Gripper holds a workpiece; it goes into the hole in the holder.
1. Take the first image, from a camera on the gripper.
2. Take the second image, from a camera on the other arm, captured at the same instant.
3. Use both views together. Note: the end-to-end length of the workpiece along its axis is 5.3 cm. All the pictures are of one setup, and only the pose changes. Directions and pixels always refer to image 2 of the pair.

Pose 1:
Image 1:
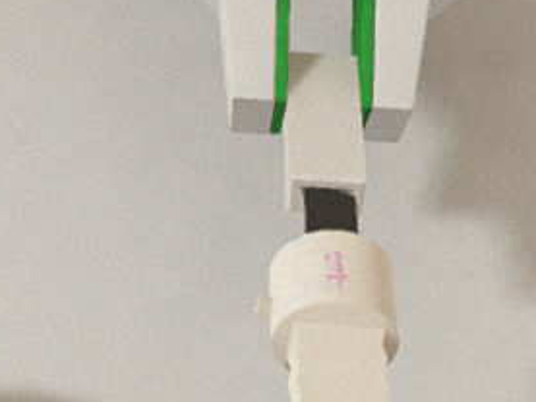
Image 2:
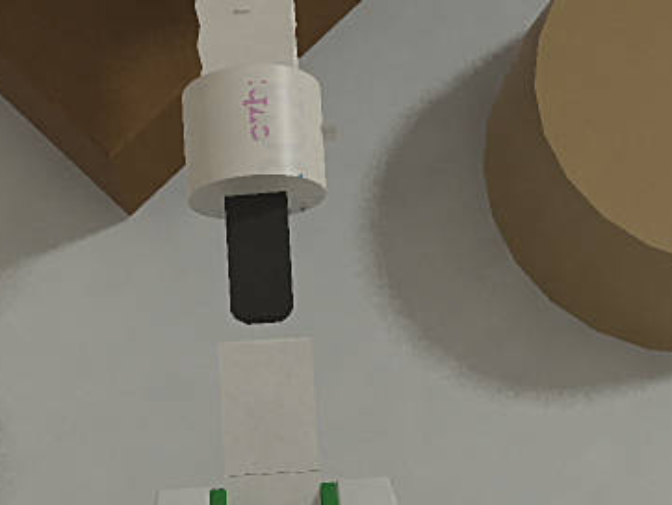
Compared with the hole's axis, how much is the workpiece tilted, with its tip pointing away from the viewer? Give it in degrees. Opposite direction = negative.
0
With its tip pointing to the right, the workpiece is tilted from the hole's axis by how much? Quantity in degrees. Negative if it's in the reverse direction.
0
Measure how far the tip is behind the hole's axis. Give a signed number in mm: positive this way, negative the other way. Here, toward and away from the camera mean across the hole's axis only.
-1.5
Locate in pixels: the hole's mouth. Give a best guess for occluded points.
(264, 345)
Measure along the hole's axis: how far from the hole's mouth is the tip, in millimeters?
2.1 mm

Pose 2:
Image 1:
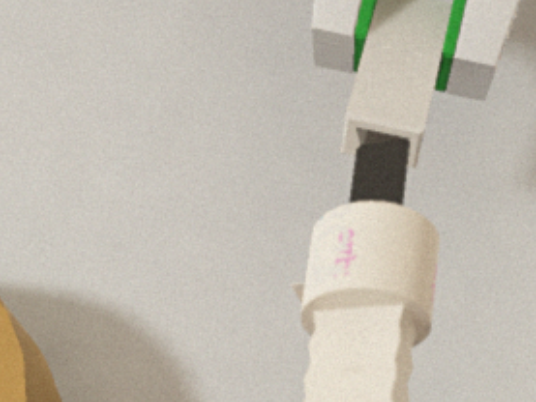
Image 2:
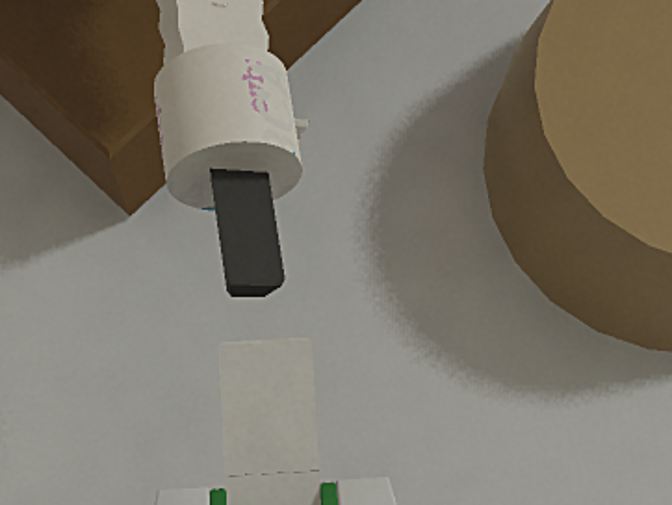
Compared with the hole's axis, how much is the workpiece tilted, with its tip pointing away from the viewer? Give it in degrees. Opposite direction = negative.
-9
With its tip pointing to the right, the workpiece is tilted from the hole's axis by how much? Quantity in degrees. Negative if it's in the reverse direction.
5
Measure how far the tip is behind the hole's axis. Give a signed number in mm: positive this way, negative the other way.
-3.2
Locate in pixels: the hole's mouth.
(264, 345)
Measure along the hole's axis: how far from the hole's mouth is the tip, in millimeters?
4.6 mm

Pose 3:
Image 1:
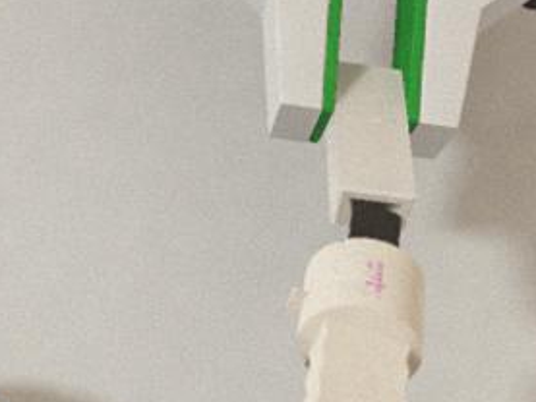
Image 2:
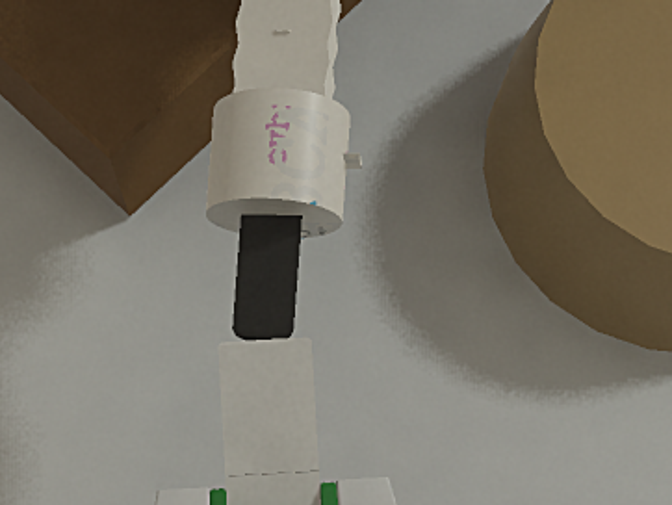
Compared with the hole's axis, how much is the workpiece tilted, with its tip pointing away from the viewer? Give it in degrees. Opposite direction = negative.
1
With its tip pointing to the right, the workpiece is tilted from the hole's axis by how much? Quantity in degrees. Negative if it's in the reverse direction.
-8
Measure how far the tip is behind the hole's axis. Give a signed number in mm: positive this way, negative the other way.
0.0
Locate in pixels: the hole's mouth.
(264, 345)
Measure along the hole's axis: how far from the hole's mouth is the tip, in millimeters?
0.5 mm

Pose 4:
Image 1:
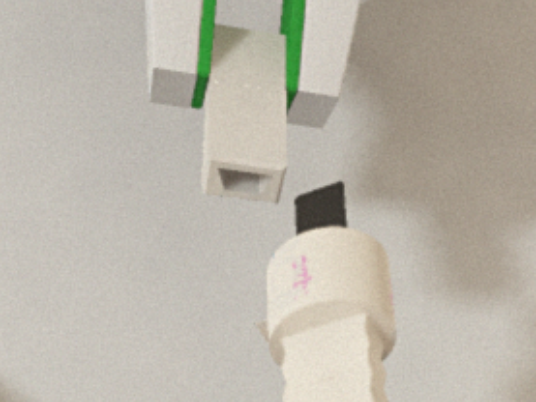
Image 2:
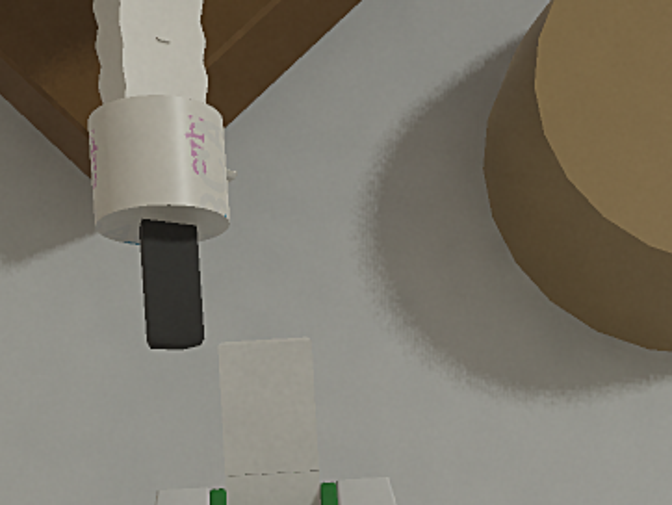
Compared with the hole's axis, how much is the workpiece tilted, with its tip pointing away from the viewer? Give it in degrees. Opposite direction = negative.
1
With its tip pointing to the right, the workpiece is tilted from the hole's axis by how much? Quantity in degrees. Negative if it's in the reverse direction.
1
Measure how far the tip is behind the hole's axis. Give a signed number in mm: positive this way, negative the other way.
0.4
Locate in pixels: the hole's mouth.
(264, 345)
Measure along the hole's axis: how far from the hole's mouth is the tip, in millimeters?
0.4 mm

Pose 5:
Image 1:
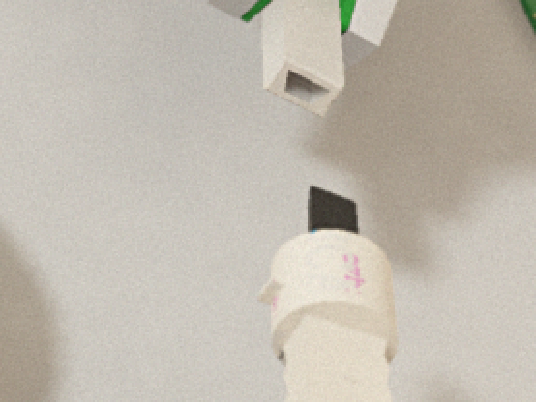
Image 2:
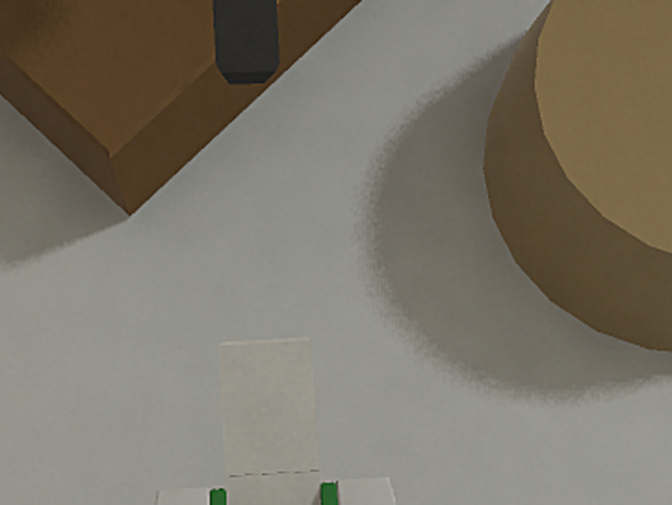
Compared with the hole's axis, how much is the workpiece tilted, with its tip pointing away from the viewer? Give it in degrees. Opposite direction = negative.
0
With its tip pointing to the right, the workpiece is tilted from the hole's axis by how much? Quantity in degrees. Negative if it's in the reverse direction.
0
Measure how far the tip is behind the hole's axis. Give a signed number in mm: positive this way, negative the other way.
-3.8
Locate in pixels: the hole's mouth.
(264, 345)
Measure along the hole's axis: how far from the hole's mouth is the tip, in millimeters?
25.1 mm

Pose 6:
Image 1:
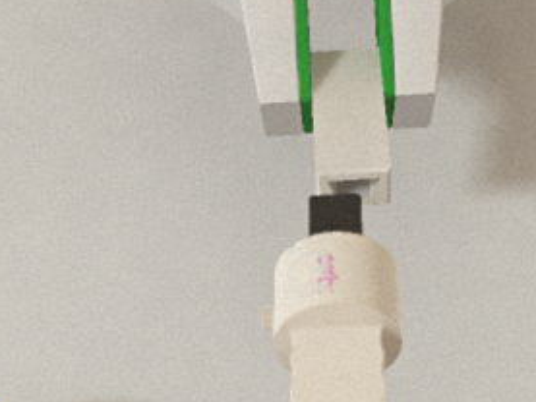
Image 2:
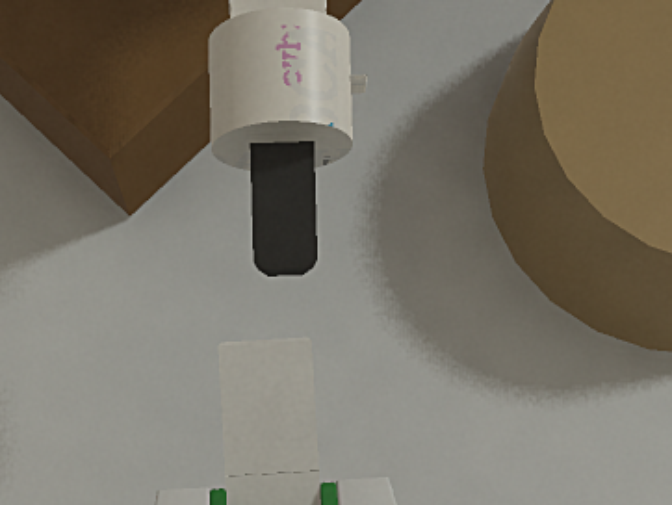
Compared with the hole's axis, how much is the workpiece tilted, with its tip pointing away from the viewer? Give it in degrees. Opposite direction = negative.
1
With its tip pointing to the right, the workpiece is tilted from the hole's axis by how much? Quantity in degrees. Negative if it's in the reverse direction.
-2
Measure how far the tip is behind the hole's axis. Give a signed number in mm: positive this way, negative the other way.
-3.5
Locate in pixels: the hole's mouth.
(264, 345)
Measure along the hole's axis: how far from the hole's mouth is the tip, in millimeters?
6.1 mm
